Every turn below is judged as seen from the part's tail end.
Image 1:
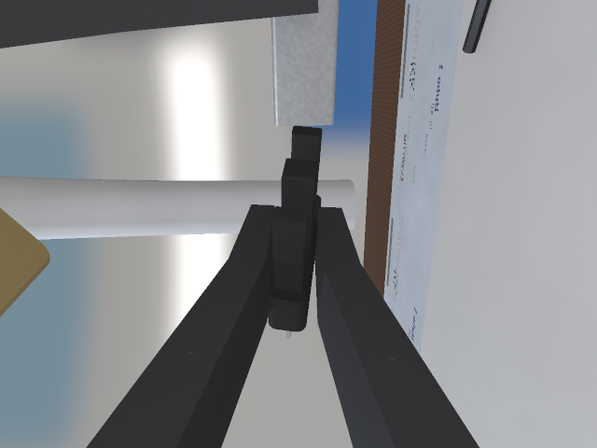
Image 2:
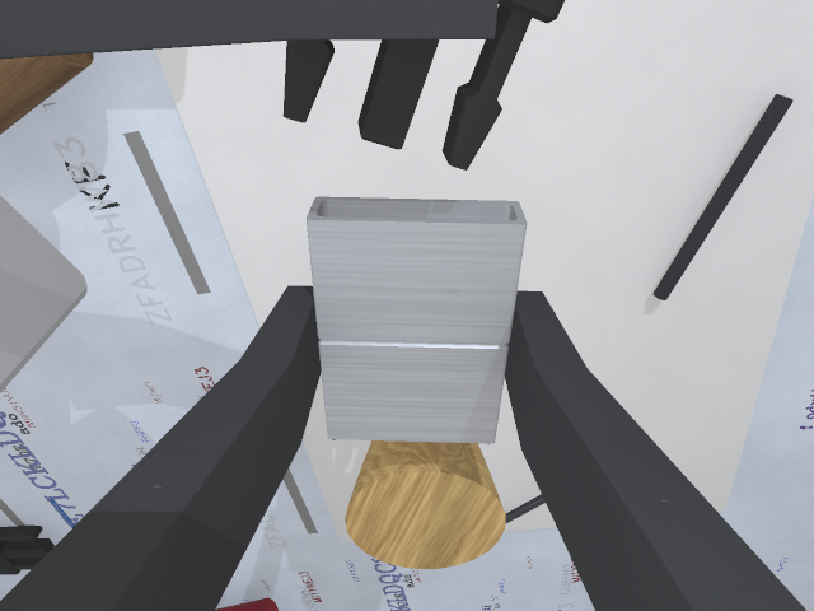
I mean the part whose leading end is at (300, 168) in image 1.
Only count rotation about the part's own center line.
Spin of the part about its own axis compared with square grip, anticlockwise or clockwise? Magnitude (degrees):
6° anticlockwise

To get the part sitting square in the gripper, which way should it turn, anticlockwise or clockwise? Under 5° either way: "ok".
clockwise
